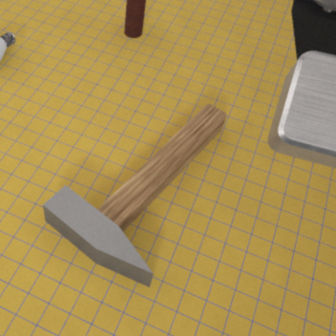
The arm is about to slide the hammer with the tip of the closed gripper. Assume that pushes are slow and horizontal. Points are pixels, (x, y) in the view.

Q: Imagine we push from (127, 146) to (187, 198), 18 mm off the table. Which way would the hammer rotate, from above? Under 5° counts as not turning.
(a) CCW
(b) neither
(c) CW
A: c
